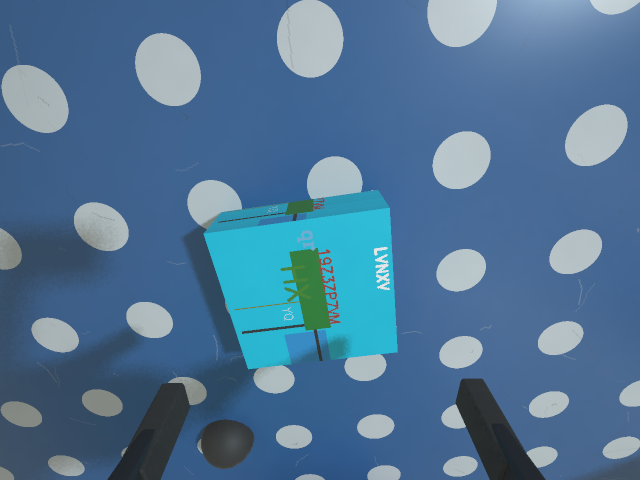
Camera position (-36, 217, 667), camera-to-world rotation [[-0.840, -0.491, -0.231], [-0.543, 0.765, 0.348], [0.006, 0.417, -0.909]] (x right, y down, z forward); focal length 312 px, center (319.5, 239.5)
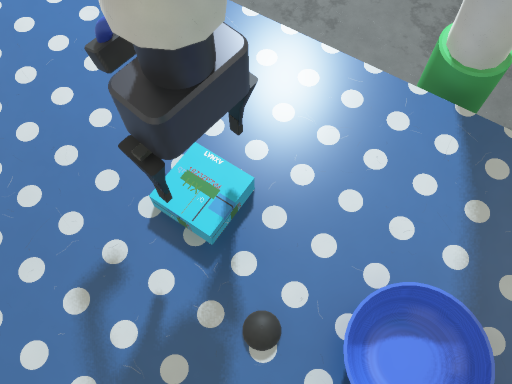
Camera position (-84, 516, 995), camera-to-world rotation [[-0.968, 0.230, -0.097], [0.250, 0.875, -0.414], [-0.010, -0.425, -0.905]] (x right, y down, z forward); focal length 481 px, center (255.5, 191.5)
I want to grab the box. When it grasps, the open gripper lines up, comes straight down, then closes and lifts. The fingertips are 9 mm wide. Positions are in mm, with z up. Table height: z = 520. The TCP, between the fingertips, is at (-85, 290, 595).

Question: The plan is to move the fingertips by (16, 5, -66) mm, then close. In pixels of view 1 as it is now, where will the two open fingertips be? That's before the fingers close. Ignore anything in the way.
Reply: (203, 277) and (375, 274)

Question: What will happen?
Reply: A finger hits the box on the way in.

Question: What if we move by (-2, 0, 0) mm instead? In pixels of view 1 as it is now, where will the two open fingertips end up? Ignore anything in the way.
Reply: (193, 397) and (461, 393)

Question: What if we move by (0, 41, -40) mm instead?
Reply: (186, 372) and (365, 369)

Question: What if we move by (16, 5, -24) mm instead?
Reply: (168, 333) and (392, 330)

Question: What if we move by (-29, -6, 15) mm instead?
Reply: (267, 464) and (562, 459)

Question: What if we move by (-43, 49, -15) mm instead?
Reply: (246, 466) and (438, 463)

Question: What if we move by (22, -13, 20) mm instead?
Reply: (92, 400) and (461, 394)
